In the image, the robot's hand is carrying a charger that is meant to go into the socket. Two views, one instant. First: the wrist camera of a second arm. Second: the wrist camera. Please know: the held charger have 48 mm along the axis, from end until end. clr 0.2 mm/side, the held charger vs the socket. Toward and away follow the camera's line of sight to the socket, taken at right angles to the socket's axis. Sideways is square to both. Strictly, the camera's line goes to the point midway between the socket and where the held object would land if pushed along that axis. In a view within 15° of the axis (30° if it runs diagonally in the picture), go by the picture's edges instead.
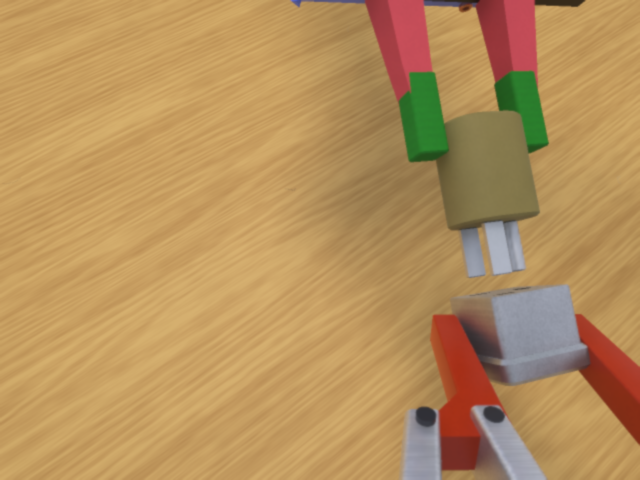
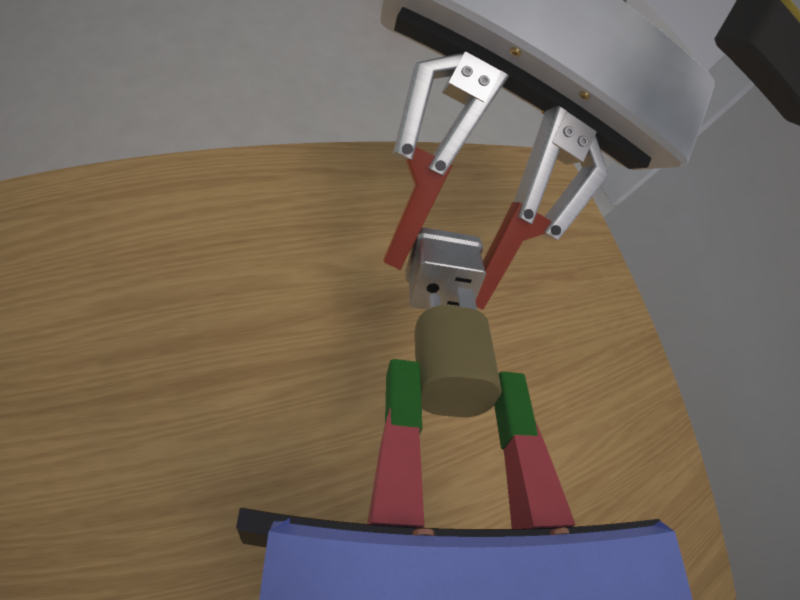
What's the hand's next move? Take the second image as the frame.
It's lined up and straight, so push it straight in.
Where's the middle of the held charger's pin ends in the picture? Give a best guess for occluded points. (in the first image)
(502, 273)
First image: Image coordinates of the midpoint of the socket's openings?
(505, 291)
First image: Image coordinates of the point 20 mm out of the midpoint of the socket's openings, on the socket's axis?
(494, 227)
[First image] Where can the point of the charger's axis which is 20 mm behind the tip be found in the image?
(490, 210)
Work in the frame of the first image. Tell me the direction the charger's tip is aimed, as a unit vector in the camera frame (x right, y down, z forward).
[0.15, 0.98, -0.10]
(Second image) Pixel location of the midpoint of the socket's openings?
(447, 290)
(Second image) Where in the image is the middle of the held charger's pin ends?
(448, 299)
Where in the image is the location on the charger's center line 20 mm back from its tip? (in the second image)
(452, 335)
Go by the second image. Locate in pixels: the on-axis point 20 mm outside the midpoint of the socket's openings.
(451, 325)
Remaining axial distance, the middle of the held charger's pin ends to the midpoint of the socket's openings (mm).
5.6 mm
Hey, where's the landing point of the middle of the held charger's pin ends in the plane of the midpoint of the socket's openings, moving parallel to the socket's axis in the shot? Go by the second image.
(447, 290)
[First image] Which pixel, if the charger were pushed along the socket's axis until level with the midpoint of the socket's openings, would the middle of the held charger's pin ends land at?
(505, 291)
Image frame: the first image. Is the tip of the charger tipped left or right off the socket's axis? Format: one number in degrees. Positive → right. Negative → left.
0
